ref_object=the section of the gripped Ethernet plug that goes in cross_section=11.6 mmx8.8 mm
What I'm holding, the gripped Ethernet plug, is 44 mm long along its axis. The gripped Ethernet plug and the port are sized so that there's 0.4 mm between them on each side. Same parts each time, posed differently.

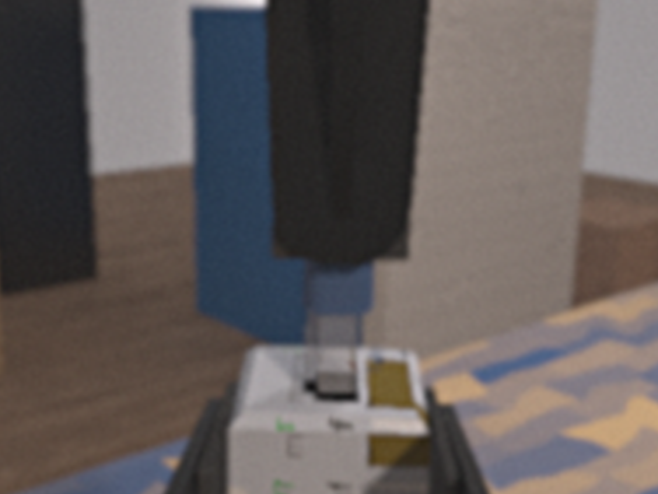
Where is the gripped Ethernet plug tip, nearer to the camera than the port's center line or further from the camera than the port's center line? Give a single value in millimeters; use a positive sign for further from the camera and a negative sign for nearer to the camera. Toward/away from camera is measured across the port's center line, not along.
0
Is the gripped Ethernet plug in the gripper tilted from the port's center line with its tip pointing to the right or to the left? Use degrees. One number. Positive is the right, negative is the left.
0

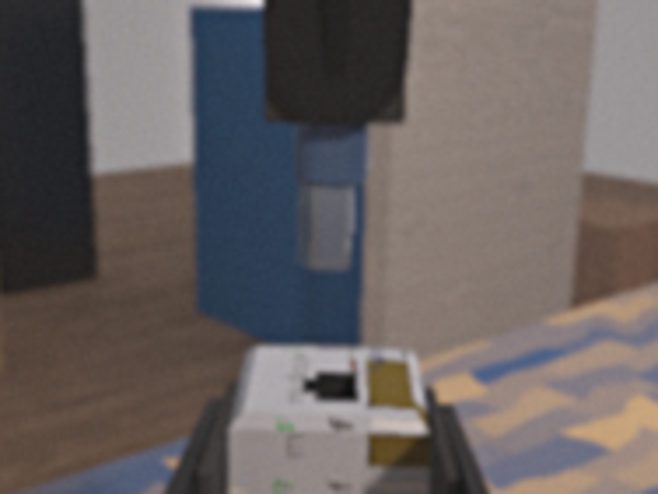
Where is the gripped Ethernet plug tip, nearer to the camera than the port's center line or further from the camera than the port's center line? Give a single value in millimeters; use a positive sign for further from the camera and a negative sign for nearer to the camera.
+3
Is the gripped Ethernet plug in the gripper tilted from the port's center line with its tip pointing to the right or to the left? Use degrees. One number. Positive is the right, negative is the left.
0

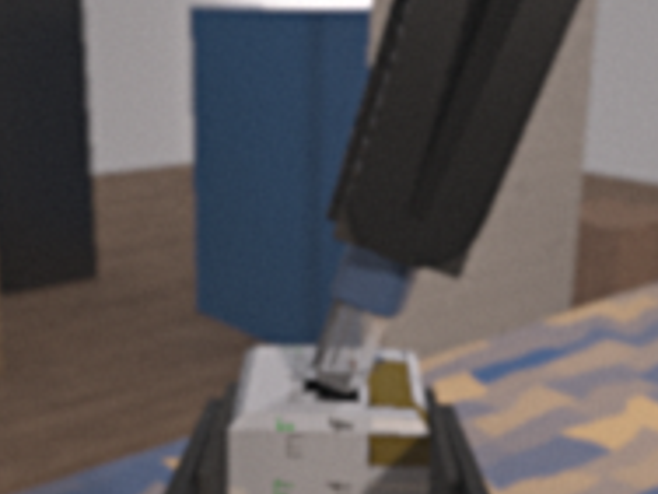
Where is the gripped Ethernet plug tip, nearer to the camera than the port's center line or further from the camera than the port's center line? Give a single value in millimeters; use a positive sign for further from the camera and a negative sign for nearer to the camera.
-2
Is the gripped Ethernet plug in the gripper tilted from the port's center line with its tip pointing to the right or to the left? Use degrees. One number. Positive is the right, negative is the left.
-18

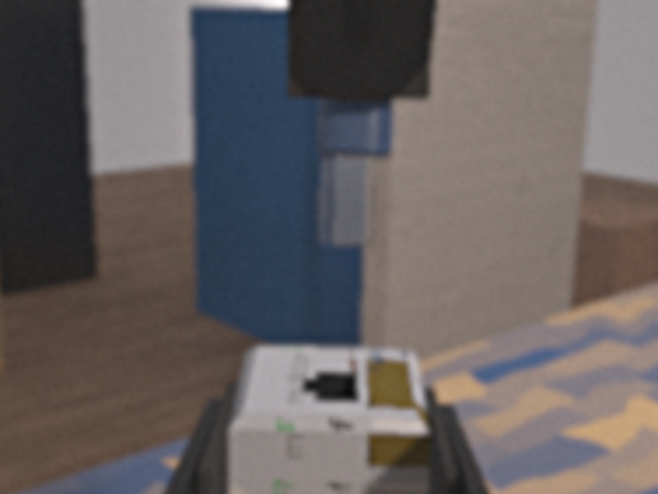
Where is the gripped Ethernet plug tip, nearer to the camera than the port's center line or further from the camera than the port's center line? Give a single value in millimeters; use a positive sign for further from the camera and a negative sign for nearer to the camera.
-4
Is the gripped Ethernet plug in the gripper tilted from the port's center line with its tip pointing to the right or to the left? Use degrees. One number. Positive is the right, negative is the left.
0

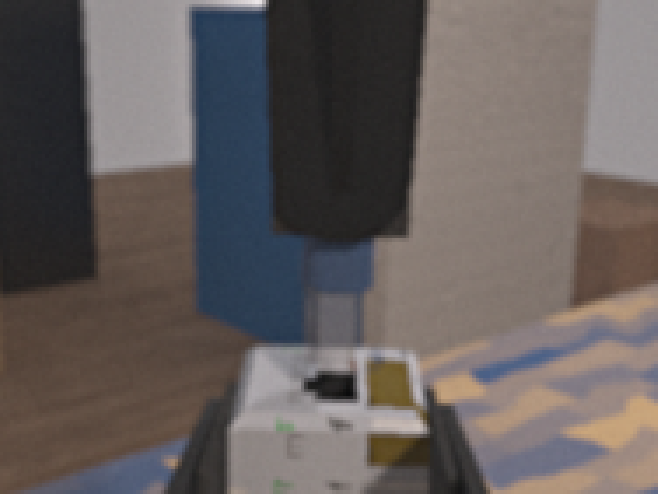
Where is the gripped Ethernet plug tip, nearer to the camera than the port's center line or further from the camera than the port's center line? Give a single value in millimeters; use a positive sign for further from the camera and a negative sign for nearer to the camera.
0
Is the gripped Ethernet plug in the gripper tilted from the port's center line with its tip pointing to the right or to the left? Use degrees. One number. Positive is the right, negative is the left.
0

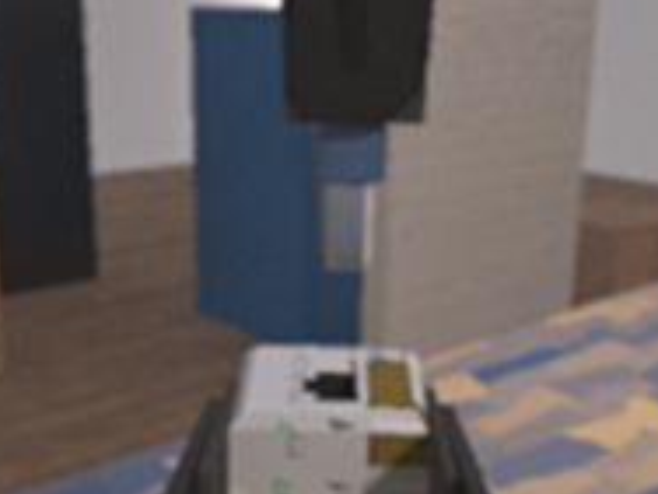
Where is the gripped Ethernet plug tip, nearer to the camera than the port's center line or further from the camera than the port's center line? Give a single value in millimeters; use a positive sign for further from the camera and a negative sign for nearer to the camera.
0
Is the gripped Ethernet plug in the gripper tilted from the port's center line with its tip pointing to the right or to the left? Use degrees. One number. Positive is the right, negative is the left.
0

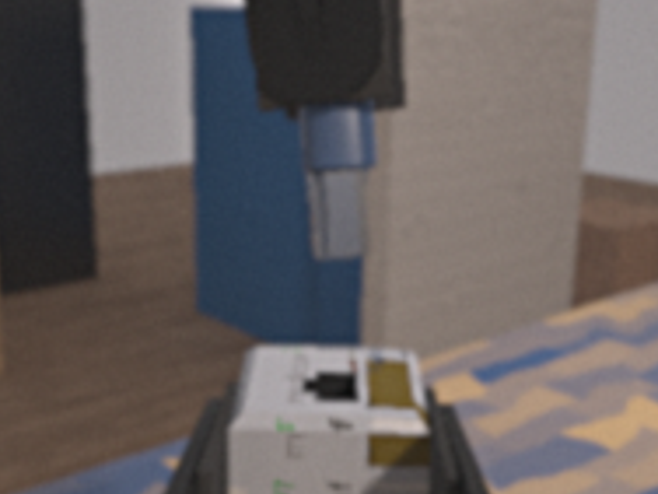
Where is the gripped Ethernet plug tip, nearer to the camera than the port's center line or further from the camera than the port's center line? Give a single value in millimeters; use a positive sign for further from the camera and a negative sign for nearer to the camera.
+1
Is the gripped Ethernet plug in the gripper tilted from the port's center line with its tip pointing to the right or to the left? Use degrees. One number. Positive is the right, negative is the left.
+6

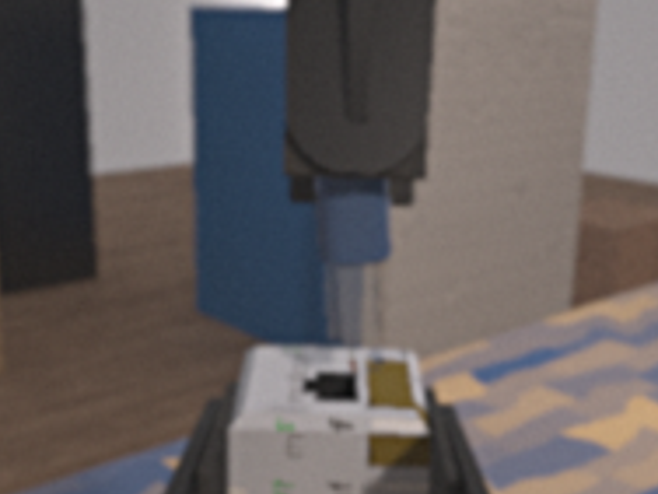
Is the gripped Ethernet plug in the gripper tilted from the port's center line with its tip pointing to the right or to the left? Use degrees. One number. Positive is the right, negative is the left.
+5
